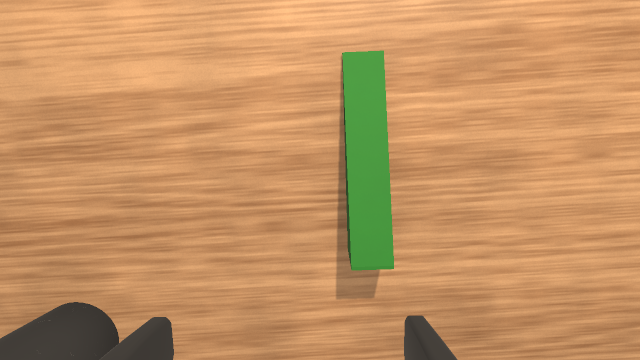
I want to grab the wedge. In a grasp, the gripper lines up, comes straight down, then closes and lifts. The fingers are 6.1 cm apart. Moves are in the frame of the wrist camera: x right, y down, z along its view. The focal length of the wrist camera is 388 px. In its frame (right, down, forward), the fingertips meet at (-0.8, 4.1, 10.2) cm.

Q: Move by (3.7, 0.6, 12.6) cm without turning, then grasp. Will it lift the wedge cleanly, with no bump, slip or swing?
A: Yes.

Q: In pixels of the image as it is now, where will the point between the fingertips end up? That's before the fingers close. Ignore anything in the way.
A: (369, 261)

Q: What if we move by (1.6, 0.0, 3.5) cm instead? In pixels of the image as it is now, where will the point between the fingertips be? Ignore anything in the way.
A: (342, 297)

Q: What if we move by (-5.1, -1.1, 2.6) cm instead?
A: (139, 273)
